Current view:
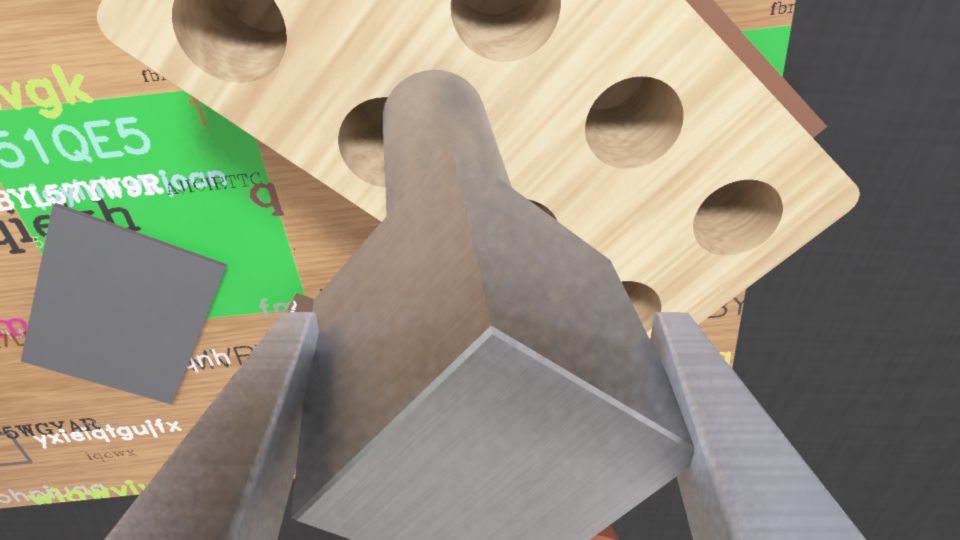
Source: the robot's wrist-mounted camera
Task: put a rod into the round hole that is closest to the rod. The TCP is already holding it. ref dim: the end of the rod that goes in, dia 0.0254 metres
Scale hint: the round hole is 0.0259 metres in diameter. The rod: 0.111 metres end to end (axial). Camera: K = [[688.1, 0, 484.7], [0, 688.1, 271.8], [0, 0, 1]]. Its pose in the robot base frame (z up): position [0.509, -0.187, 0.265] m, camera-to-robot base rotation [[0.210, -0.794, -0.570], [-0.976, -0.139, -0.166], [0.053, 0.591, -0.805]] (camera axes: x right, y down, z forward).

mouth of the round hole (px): [388, 144]
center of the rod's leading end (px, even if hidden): [433, 116]
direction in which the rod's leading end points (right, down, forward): [-0.14, -0.58, 0.80]
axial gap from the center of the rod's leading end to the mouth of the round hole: 4 mm
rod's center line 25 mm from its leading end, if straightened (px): [433, 163]
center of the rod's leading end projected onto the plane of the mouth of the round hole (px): [433, 111]
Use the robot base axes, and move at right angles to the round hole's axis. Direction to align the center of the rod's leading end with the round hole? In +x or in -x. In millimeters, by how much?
11 mm -x
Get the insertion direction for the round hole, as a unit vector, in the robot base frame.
[0.00, 0.00, -1.00]
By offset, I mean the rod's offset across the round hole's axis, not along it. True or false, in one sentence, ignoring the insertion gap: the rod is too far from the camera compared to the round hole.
False, it is not too far from the camera.
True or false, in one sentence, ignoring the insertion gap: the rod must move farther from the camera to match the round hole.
True, it must move farther from the camera.
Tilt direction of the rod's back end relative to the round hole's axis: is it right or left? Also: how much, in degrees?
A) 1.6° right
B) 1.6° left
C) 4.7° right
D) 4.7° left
C
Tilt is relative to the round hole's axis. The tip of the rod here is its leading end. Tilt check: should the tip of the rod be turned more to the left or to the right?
right
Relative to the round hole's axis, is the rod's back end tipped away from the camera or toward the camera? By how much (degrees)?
1.0° toward
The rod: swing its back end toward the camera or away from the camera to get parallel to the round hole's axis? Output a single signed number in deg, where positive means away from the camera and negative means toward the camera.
1.0
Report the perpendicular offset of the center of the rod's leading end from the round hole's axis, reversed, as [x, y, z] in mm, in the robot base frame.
[-11.3, 10.1, 0.0]
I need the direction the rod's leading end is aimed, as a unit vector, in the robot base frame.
[-0.02, 0.08, -1.00]
